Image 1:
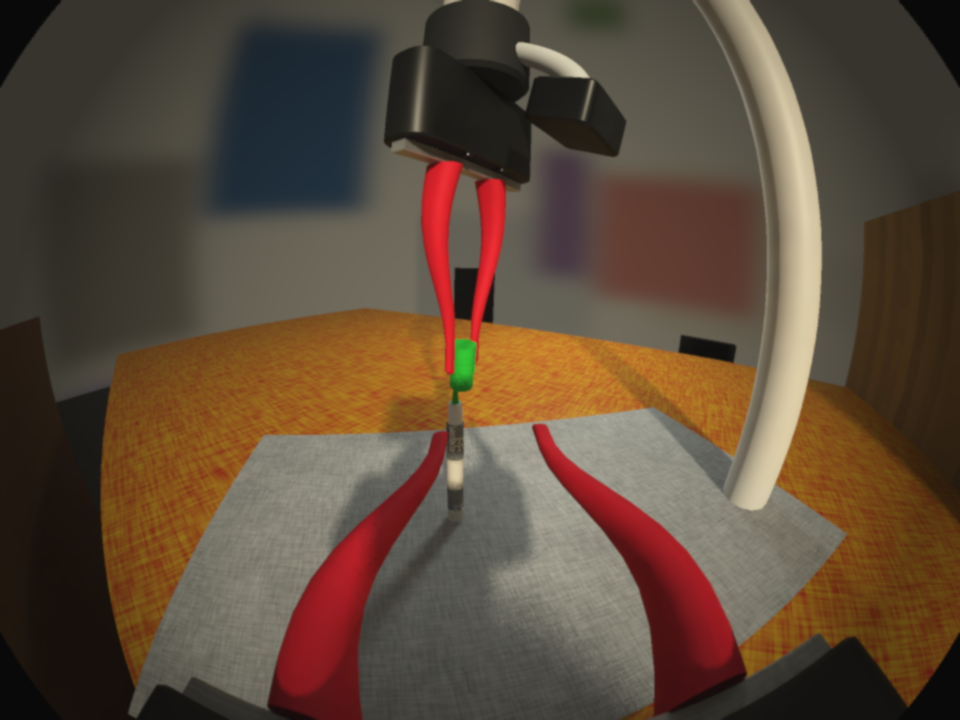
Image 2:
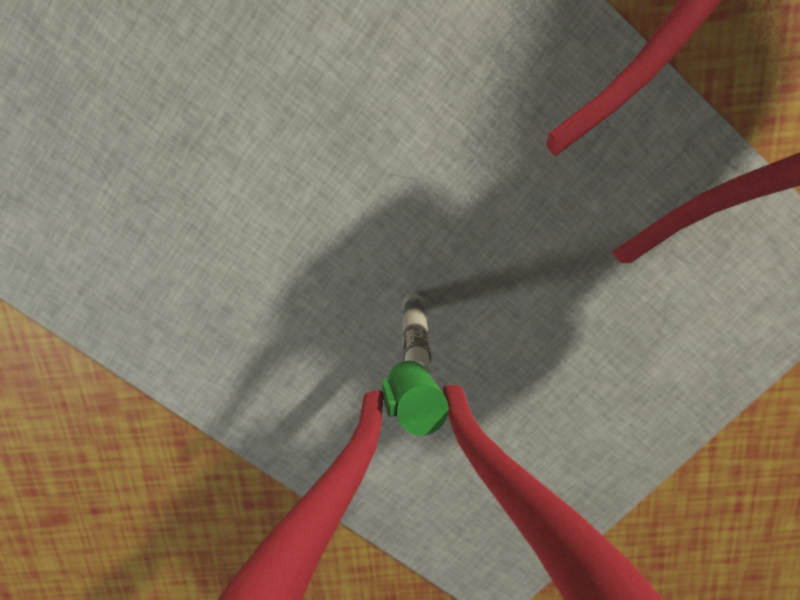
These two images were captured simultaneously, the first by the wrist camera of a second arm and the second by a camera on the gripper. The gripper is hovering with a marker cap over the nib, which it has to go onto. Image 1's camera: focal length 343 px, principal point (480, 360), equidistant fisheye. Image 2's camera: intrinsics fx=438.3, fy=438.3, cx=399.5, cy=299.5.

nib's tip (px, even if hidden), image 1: (455, 389)
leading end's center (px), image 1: (461, 386)
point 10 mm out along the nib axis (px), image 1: (455, 373)
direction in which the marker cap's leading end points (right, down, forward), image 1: [-0.07, 0.89, 0.46]
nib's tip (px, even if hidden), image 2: (418, 383)
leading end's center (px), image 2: (408, 381)
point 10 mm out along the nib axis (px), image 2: (419, 397)
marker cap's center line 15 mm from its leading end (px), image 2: (415, 395)
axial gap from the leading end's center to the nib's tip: 2 mm
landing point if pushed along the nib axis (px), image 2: (408, 379)
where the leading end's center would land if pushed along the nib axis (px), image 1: (461, 388)
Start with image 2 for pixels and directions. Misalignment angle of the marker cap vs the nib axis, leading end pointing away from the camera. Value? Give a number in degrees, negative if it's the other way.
9
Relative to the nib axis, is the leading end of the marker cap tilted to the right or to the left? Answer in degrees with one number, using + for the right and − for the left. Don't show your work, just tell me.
-8
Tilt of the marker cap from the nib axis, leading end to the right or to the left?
left
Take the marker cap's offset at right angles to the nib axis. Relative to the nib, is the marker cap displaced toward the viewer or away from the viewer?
Toward the viewer
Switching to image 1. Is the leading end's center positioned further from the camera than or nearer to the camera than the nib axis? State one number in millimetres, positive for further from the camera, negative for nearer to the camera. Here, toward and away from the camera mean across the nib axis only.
2
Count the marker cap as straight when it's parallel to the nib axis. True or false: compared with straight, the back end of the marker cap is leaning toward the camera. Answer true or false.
true
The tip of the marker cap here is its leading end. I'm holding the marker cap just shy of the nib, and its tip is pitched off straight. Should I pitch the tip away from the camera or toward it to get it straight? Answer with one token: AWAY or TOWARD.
TOWARD
